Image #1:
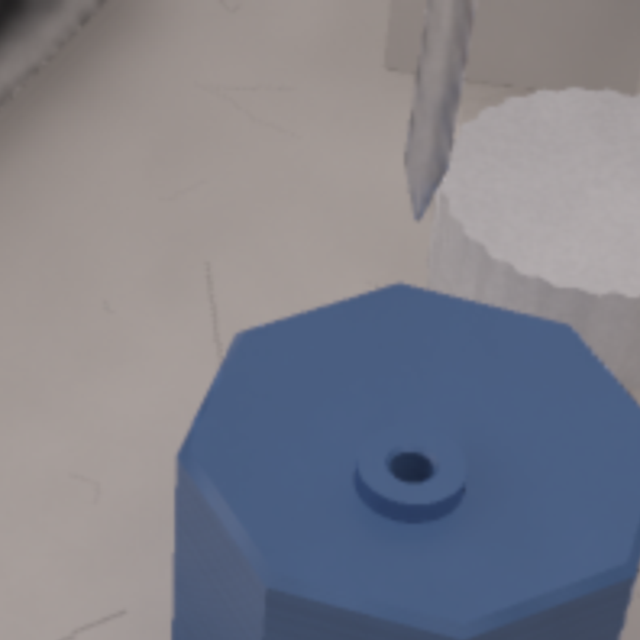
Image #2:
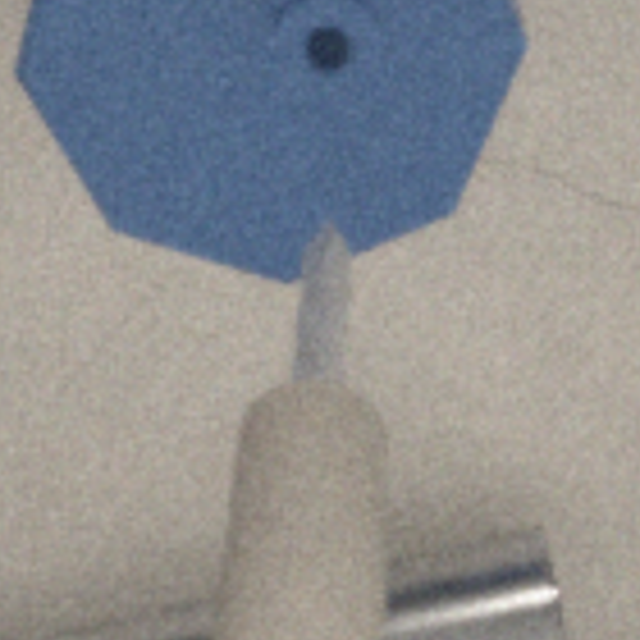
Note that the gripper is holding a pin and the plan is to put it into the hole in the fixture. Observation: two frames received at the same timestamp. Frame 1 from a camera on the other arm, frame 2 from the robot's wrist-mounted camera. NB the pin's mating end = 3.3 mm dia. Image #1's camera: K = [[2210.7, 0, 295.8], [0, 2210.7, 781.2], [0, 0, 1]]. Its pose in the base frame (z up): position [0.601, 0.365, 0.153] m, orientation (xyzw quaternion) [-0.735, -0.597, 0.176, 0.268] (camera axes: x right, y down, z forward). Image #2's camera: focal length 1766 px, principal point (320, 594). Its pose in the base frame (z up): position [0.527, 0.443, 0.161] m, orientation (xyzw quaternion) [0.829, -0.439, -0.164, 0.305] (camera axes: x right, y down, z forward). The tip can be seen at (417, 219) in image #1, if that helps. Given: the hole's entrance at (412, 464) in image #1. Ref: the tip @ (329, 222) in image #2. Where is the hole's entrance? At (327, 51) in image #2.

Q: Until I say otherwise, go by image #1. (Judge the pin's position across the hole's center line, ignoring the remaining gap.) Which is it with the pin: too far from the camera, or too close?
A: Too far from the camera, 1.4 mm.

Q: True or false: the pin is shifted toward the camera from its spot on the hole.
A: False

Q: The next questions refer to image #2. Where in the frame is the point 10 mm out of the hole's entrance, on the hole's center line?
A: (327, 106)

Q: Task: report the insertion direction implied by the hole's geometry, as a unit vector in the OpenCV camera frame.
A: [0.00, -0.65, 0.76]

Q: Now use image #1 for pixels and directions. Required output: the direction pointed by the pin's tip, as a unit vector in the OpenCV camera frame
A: [-0.09, 0.62, 0.78]

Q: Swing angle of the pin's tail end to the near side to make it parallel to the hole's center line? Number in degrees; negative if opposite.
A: 2

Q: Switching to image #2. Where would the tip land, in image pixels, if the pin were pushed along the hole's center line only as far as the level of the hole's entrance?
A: (329, 81)

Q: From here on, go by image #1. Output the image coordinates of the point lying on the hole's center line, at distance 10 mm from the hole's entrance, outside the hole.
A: (425, 371)

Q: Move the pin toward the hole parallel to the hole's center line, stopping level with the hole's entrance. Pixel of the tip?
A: (388, 448)

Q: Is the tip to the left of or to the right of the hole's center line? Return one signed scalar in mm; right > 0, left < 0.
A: -2.1

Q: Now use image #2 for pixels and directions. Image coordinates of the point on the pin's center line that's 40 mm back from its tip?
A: (302, 590)

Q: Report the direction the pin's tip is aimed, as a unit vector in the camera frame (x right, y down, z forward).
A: [0.04, -0.65, 0.76]

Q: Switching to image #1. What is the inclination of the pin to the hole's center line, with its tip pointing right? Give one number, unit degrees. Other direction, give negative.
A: -1

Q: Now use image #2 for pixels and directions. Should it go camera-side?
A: Yes.

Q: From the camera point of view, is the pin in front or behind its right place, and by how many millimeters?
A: Behind, 2.5 mm

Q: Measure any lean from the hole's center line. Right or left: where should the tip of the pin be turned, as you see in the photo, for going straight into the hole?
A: left

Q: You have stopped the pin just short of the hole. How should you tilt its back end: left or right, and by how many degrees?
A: Right, 2°
